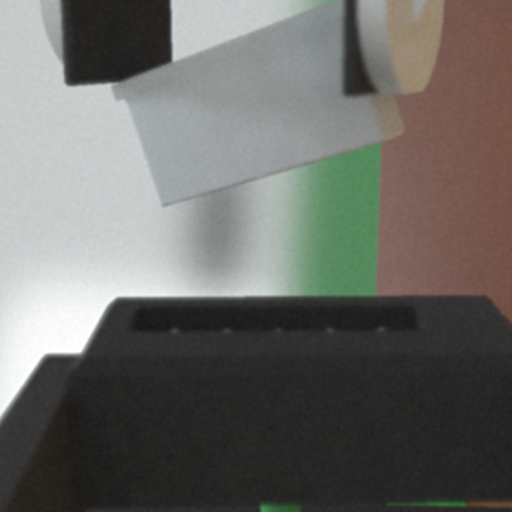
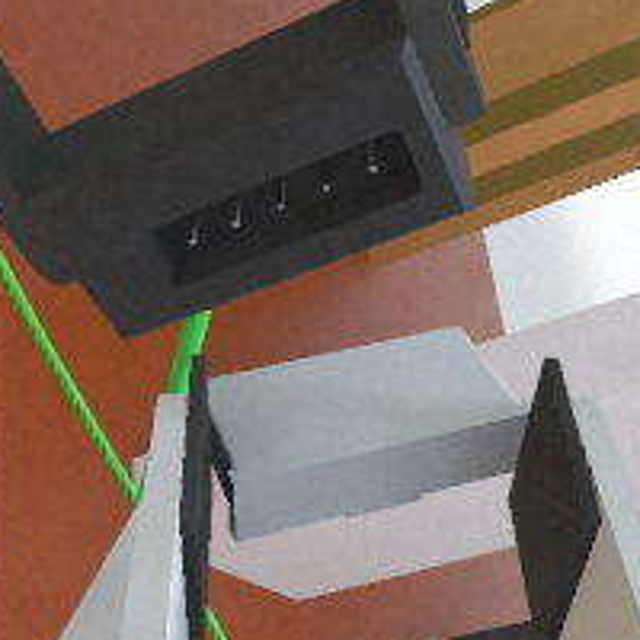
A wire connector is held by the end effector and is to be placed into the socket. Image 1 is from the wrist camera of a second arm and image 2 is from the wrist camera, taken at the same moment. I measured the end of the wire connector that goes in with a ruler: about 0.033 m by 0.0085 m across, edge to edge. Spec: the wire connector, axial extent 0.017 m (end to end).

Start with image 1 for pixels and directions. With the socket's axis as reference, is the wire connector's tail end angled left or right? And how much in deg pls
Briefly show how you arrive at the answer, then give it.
Leading end at (278, 171)
10 mm back along its center line: (254, 96)
If it were straight, that would be at (279, 92)
The difference has a component of 24.6 px left
At about 7.94 px/mm, that's 24.6 / 7.94 = 3.1 mm
Its tail end leans asin(3.1 / 10) = 18° that way, so its leading end points right
=> 18° left

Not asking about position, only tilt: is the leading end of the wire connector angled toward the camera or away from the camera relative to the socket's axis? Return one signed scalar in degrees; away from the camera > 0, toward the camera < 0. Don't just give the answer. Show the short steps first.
If it were straight, the wire connector would be seen about 81° from end-on
It's seen about 88° from end-on
Its tail end leans 88 - 81 = 7° away from the camera, so its leading end points toward the camera
=> -7

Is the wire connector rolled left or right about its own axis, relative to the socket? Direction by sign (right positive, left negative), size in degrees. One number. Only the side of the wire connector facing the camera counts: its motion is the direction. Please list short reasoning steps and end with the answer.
Across its leading end, its midline runs from (175, 202) to (396, 136)
Matched to the socket, that would run from (156, 210) to (401, 132)
So it's rolled about 26° left
=> -26

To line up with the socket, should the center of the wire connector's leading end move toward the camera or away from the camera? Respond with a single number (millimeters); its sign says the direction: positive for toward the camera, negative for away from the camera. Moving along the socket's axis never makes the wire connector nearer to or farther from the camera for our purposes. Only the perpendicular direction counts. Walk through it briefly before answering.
Image 1: leading end at (278, 171), socket at (278, 318)
Image 2: leading end at (330, 378), socket at (280, 213)
Let g be the gap along the axis, d the offset away from image 1's camera, and s the offset to the right in image 1
s ≈ 0.0 mm
In image 1 it looks 18.7 mm out along the axis: 0.95 g + 0.31 d = 18.7
In image 2 it looks 19.1 mm out along the axis: 0.57 g + 0.75 d + 0.33 s = 19.1
Solving: g = 15.1 mm, d = 14.0 mm
=> 14.0
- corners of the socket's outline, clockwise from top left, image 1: (137, 307), (416, 305), (430, 330), (125, 332)
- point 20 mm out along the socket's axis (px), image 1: (279, 146)
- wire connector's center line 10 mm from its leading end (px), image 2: (362, 433)
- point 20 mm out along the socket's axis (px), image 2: (281, 322)
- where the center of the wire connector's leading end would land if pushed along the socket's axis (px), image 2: (326, 298)
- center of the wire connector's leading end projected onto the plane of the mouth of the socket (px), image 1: (278, 284)
